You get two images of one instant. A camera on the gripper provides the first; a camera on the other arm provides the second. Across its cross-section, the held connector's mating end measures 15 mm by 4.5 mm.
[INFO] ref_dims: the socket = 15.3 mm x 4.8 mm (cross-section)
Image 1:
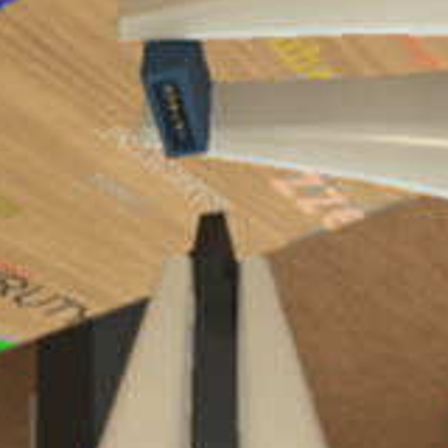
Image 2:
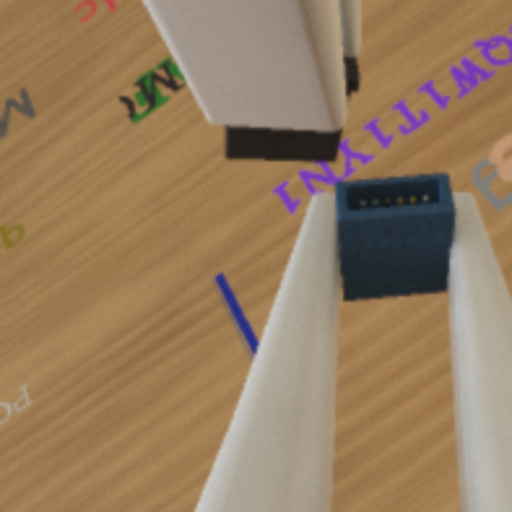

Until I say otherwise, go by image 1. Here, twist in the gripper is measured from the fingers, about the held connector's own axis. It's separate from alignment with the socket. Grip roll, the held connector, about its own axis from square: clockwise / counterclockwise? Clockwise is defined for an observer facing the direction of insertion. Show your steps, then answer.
Across its leading end, its midline runs from [209, 249] to [233, 245]
Square in the fingers, that would run from [208, 246] to [234, 248]
So it's rolled about 14° counterclockwise
=> Counterclockwise
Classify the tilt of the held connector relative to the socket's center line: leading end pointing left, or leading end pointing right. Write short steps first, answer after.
Leading end at [221, 247]
10 mm back along its center line: [216, 278]
If it were straight, that would be at [220, 286]
The difference has a component of 4.5 px left
At about 5.9 px/mm, that's 4.5 / 5.9 = 0.8 mm
Its tail end leans asin(0.8 / 10) = 5° that way, so its leading end points right
=> Right
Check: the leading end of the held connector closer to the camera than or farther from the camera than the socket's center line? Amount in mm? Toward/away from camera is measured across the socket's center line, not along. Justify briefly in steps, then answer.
Image 1: leading end at [221, 247], socket at [175, 116]
Image 2: leading end at [280, 150], socket at [394, 194]
Let g be the gap along the axis, d the offset away from image 1's camera, and s the offset to the right in image 1
s ≈ 9.7 mm
In image 1 it looks 21.7 mm out along the axis: 0.57 g + 0.82 d - 0.04 s = 21.7
In image 2 it looks -15.6 mm across the axis (right is positive): -0.99 d - 0.17 s = -15.6
Solving: g = 18.5 mm, d = 14.1 mm
=> Farther, 14.1 mm
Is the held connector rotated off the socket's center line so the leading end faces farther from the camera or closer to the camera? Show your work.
If it were straight, the held connector would be seen about 42° from end-on
It's seen about 32° from end-on
Its tail end leans 42 - 32 = 10° closer to the camera, so its leading end points farther from the camera
=> Farther
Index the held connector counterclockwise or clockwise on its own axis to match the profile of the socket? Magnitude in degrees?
Clockwise, 1°
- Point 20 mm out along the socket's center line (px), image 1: [168, 186]
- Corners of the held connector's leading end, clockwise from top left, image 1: [199, 213], [224, 209], [243, 280], [218, 283]
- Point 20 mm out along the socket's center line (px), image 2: [395, 104]
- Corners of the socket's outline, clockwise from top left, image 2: [344, 187], [440, 179], [444, 202], [347, 210]
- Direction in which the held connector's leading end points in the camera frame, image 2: [-0.21, 0.61, 0.77]
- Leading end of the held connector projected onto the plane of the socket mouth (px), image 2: [292, 230]
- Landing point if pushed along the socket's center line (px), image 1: [223, 182]
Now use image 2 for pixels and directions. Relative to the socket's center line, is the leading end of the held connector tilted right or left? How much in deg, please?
Left, 11°
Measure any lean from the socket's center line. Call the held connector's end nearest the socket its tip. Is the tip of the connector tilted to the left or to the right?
The tip is tilted to the left.
